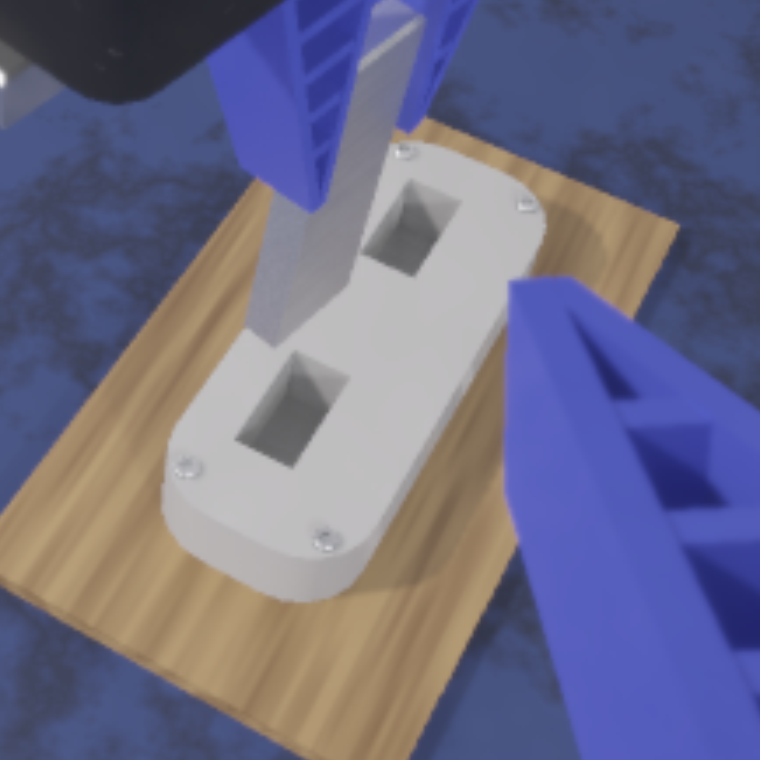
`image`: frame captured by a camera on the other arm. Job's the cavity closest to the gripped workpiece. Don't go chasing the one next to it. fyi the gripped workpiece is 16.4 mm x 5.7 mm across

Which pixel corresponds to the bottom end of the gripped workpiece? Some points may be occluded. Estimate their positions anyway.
(295, 308)
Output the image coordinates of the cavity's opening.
(293, 407)
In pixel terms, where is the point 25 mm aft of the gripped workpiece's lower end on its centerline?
(326, 191)
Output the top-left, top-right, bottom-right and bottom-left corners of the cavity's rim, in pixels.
(294, 349), (351, 377), (292, 469), (233, 439)
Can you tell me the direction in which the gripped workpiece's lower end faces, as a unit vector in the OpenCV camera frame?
[-0.07, 0.63, 0.78]
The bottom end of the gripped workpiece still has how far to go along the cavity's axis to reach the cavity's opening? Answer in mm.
36 mm
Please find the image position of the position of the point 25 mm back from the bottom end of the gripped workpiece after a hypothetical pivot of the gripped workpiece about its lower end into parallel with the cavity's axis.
(318, 188)
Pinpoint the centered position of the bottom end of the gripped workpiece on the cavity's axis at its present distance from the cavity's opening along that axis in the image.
(322, 265)
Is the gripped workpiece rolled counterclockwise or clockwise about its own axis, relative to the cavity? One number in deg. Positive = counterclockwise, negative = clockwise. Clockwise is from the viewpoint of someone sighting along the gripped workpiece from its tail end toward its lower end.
-12.6
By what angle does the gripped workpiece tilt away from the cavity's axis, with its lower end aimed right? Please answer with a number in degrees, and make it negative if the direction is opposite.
-2.3
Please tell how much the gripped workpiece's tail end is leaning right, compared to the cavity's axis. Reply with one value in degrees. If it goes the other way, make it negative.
2.3
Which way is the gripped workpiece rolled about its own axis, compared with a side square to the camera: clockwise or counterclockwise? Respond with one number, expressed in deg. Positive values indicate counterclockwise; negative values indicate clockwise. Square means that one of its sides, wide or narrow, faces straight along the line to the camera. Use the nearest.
-28.2
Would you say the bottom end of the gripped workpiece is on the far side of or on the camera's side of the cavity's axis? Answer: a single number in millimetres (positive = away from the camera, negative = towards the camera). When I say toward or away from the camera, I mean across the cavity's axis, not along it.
-9
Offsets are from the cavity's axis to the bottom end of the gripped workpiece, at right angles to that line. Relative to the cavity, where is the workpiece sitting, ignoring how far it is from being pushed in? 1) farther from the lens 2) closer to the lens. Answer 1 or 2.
2
